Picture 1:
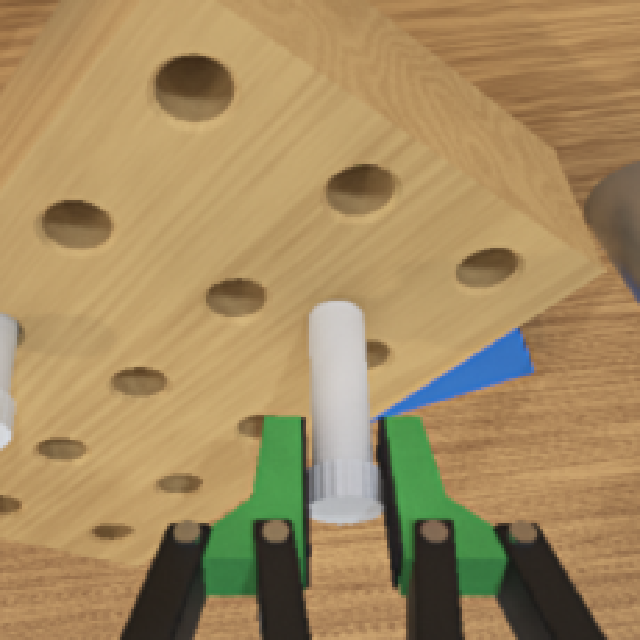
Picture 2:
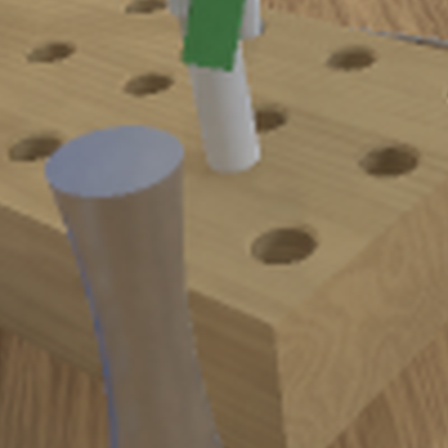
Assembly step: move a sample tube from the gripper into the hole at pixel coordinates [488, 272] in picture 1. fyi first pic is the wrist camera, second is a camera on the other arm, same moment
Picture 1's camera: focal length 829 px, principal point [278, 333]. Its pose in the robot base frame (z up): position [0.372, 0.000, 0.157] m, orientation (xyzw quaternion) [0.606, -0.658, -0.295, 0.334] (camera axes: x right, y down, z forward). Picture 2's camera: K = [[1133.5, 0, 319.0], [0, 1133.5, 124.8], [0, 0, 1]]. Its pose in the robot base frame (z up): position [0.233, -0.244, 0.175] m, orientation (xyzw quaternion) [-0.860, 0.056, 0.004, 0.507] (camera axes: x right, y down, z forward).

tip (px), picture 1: [335, 314]
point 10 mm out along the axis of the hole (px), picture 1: [499, 308]
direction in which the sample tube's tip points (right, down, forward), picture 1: [0.00, -0.84, 0.54]
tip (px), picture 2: [234, 161]
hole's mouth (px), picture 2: [282, 242]
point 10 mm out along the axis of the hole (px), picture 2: [278, 201]
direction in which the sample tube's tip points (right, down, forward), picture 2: [0.14, 0.90, 0.41]
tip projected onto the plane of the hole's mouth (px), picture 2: [234, 164]
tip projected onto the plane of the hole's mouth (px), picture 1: [335, 311]

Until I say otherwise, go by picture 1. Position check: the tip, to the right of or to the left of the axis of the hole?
left

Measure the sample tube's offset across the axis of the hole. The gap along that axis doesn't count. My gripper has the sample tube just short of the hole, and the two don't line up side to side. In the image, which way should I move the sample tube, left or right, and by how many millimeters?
Right, 35 mm

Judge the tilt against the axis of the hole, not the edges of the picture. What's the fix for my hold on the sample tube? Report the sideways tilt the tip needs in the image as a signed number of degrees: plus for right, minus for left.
-5.6°

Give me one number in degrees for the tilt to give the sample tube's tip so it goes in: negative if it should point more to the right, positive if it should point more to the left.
+5.6°

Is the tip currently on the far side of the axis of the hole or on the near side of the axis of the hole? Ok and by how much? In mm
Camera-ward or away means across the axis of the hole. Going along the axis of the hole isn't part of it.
far side, 1 mm

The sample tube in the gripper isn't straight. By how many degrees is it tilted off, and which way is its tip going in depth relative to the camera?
2.8°, tip toward the camera

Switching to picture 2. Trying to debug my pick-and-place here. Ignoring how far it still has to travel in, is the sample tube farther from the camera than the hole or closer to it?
Farther

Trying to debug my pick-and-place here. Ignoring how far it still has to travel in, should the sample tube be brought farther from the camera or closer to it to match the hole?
Closer
